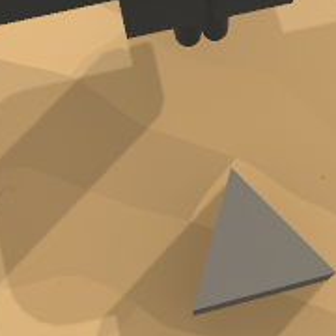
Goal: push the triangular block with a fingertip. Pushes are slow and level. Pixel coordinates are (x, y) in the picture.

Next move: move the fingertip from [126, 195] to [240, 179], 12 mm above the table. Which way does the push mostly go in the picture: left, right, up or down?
right

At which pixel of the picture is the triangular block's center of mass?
[251, 254]

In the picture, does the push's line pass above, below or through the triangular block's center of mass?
Above it

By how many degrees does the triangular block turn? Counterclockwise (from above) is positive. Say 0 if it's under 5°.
-37
